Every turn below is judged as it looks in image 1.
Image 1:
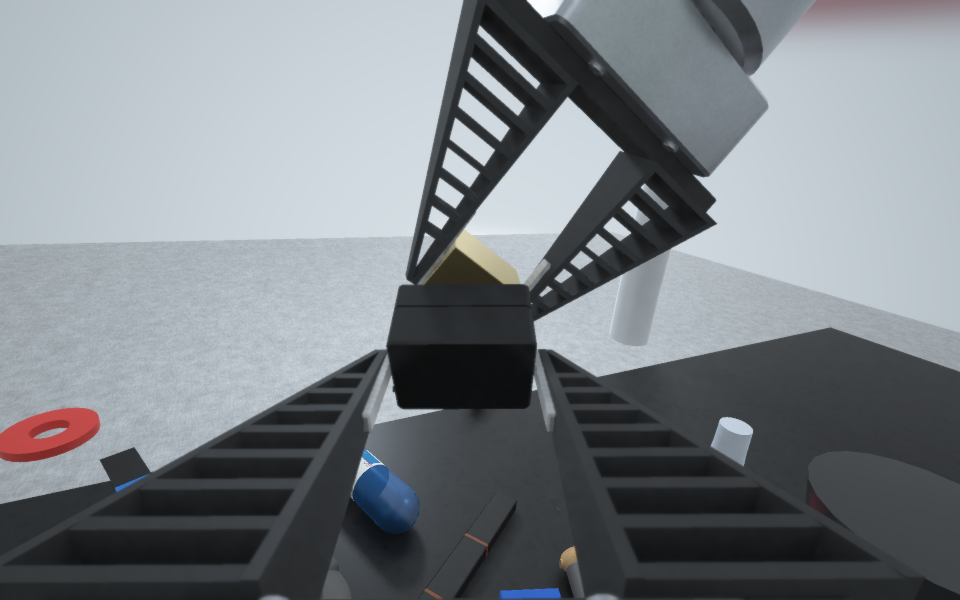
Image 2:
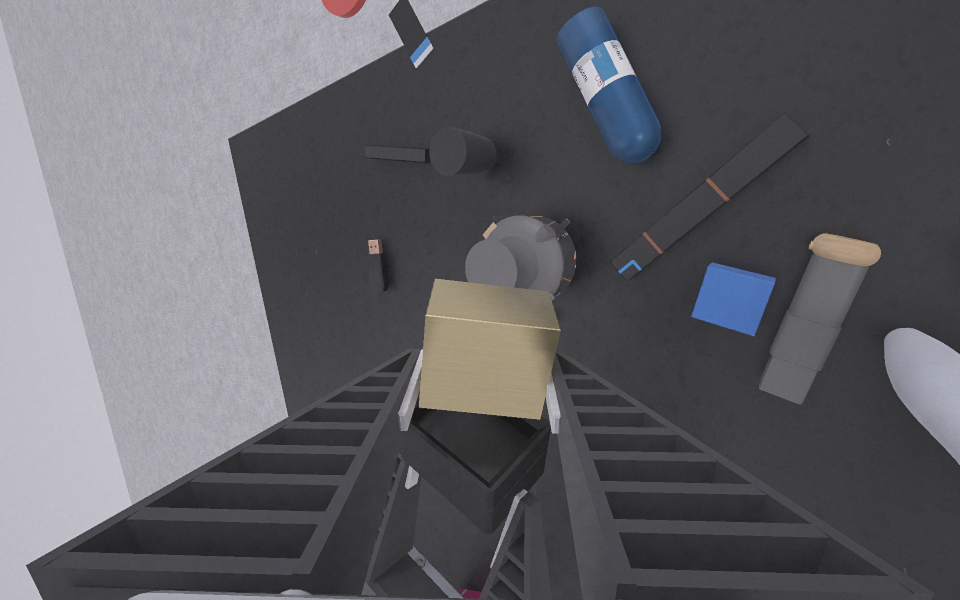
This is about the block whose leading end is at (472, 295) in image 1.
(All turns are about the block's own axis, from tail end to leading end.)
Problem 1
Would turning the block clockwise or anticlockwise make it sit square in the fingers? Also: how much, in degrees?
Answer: anticlockwise, 2°
